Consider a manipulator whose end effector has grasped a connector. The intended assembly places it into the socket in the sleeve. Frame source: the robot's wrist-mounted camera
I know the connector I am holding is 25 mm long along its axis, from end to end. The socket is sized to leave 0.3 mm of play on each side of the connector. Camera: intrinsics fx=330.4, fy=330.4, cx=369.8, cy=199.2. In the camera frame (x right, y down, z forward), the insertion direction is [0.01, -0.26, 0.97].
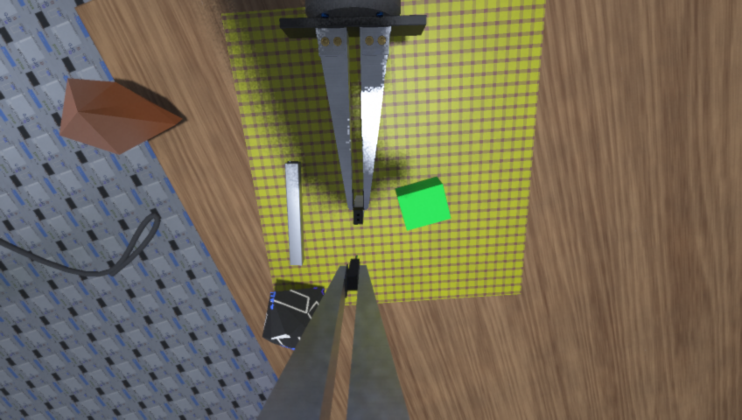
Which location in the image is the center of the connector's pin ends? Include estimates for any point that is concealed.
[356, 259]

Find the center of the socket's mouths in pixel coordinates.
[358, 217]

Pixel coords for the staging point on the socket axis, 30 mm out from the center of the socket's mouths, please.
[355, 232]

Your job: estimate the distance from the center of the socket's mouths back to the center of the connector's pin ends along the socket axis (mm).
61

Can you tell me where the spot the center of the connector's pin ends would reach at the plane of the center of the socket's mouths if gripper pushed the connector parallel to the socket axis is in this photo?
[360, 221]

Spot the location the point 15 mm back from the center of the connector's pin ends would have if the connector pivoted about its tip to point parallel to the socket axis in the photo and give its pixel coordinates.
[355, 272]

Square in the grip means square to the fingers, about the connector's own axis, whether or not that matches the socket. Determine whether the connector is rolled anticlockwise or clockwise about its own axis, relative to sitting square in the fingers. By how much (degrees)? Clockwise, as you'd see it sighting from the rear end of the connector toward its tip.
Unclear from this view: probably between 10 degrees clockwise and 28 degrees anticlockwise. A closer look or another angle would help.

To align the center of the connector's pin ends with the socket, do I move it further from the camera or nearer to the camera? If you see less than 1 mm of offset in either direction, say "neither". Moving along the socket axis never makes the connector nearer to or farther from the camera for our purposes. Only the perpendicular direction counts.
Nearer

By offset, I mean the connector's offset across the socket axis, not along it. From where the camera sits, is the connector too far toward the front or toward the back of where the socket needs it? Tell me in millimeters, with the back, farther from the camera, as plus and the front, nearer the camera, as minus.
+3 mm

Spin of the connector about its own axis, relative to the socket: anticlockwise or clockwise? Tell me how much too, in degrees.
Unclear from this view: probably between 8 degrees clockwise and 30 degrees anticlockwise. A closer look or another angle would help.

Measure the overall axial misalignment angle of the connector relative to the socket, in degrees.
2
